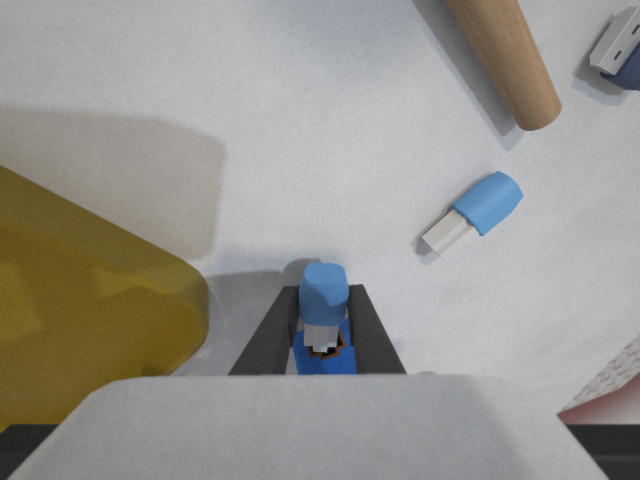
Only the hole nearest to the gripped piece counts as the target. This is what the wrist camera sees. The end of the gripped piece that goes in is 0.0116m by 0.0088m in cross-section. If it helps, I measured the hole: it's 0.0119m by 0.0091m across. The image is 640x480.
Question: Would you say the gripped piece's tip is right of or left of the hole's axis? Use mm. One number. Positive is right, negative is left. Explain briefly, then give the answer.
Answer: Tip at (320, 338), hole at (325, 341)
Gap along the axis ≈ 2.7 mm
Pushed straight in, it lands at (320, 343)
Its miss has a component of 4.8 px left
Scale that way ≈ 2.66 px/mm
Offset = 4.8 / 2.66 = 1.8 mm
Final answer: -1.8
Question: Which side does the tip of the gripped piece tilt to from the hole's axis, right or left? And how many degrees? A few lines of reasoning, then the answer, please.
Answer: Tip at (320, 338)
30 mm back along its center line: (324, 280)
If it were straight, that would be at (314, 282)
The difference has a component of 10.5 px right
At about 3.24 px/mm, that's 10.5 / 3.24 = 3.2 mm
Its tail end leans asin(3.2 / 30) = 6° that way, so its tip points left
Final answer: 6° left
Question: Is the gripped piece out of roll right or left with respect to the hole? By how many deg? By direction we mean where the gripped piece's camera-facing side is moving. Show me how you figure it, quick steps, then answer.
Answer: Across its tip, its midline runs from (304, 338) to (335, 339)
Matched to the hole, that would run from (304, 342) to (335, 335)
So it's rolled about 18° left
Final answer: 18° left
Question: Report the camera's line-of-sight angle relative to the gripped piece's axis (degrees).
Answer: 35
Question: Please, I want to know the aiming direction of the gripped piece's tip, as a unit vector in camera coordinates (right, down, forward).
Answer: [-0.04, 0.80, 0.60]
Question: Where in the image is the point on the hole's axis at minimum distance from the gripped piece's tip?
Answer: (324, 337)
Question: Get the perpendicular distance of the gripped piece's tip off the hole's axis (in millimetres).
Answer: 1.8
